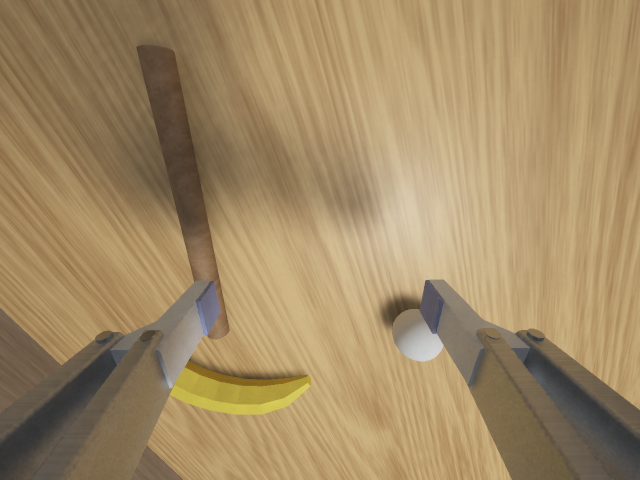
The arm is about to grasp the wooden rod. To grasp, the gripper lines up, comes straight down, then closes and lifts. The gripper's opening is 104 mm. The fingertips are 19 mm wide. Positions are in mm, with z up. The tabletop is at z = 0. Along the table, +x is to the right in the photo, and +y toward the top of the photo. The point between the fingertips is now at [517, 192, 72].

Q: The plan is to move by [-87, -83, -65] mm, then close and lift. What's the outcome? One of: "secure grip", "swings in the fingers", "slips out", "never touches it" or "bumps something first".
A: secure grip

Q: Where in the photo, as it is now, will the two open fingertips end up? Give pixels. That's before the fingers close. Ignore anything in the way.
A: [163, 329] and [280, 329]
